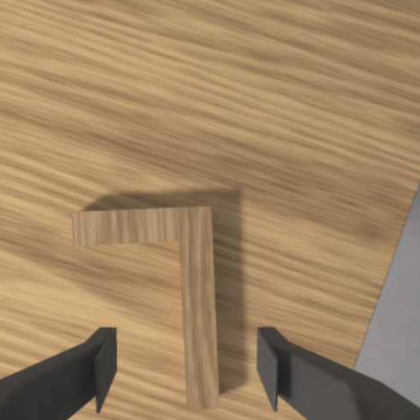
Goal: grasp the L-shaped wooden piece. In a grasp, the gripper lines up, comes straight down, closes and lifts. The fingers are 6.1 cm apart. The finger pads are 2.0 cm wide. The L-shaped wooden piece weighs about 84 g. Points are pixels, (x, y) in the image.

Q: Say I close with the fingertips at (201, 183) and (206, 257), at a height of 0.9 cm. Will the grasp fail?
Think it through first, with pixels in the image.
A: Way in: a finger hits the L-shaped wooden piece at (213, 259).
Answer: Yes
